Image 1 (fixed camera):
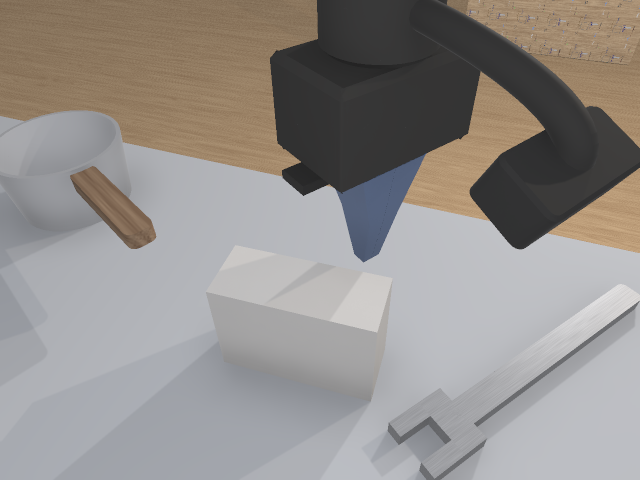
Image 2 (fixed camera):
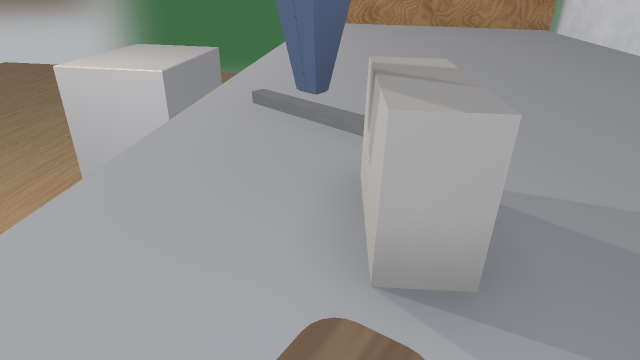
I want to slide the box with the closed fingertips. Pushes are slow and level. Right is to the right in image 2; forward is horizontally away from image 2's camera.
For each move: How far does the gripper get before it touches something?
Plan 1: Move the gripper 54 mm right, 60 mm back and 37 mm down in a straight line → About 25 mm
